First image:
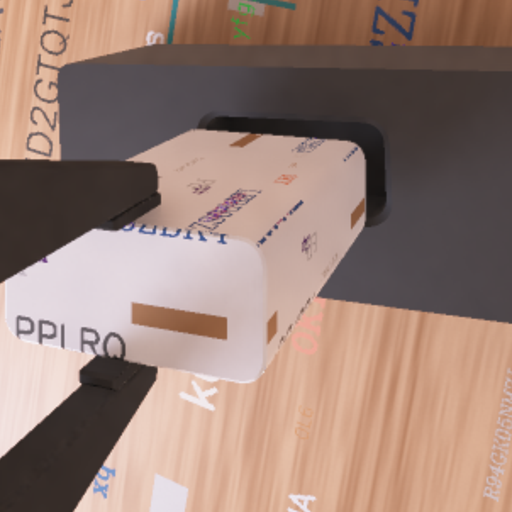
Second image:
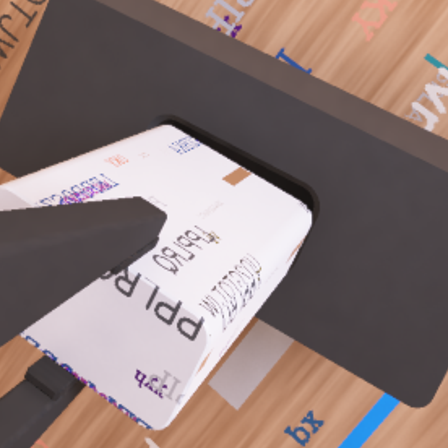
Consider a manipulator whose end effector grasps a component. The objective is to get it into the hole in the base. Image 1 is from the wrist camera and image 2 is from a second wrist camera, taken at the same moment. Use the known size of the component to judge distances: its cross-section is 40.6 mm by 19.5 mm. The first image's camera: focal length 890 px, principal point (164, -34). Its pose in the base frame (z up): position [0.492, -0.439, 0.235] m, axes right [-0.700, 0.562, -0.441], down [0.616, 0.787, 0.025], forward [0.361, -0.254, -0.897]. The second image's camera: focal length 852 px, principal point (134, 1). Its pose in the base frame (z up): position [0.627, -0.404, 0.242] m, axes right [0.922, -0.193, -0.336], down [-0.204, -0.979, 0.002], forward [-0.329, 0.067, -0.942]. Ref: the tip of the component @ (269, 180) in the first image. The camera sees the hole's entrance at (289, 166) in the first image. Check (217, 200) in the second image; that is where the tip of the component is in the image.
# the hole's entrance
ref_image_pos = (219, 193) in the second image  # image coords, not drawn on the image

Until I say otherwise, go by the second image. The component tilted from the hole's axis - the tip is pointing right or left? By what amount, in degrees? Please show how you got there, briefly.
Tip at (217, 200)
50 mm back along its center line: (129, 263)
If it were straight, that would be at (145, 266)
The difference has a component of 16.7 px left
At about 5.58 px/mm, that's 16.7 / 5.58 = 3.0 mm
Its rear end leans asin(3.0 / 50) = 3° that way, so its tip points right
=> 3° right

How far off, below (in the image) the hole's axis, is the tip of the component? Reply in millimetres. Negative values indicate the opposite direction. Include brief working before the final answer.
Tip at (217, 200), hole at (219, 193)
Gap along the axis ≈ 8.8 mm
Pushed straight in, it lands at (227, 192)
Its miss has a component of 1.2 px up in the image
Scale that way ≈ 4.26 px/mm
Offset = 1.2 / 4.26 = 0.3 mm
=> -0.3

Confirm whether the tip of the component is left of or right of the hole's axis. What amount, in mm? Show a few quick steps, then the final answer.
Tip at (217, 200), hole at (219, 193)
Gap along the axis ≈ 8.8 mm
Pushed straight in, it lands at (227, 192)
Its miss has a component of 7.7 px right
Scale that way ≈ 4.17 px/mm
Offset = 7.7 / 4.17 = 1.8 mm
=> 1.8 mm right

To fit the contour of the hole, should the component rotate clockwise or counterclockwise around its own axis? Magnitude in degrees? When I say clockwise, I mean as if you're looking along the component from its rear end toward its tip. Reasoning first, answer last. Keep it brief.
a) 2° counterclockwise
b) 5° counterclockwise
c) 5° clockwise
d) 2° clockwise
Across its tip, its midline runs from (144, 156) to (296, 249)
Matched to the hole, that would run from (143, 158) to (298, 246)
So it's rolled about 2° clockwise
=> a
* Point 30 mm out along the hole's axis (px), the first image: (240, 202)
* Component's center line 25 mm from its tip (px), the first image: (231, 209)
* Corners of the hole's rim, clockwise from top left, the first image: (201, 116), (381, 124), (385, 221), (205, 204)
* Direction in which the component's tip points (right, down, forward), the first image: [0.39, 0.00, 0.92]
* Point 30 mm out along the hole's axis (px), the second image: (183, 224)
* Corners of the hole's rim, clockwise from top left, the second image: (159, 114), (319, 197), (281, 275), (127, 189)
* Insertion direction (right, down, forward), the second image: [0.34, 0.00, 0.94]
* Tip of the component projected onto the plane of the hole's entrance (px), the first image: (282, 170)
